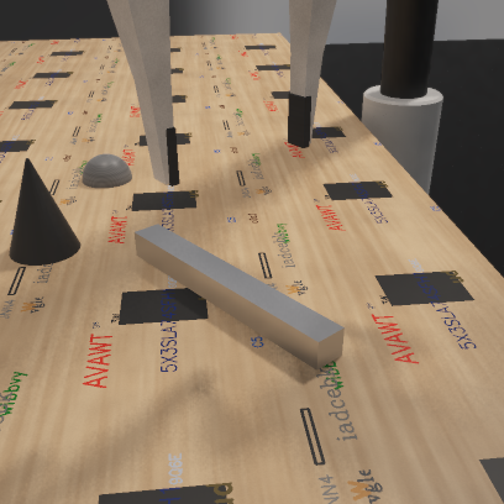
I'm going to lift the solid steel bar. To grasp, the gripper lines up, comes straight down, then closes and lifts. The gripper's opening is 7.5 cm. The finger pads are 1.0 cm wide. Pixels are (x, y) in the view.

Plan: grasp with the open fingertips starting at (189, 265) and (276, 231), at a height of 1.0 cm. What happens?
A finger hits the solid steel bar on the way in.
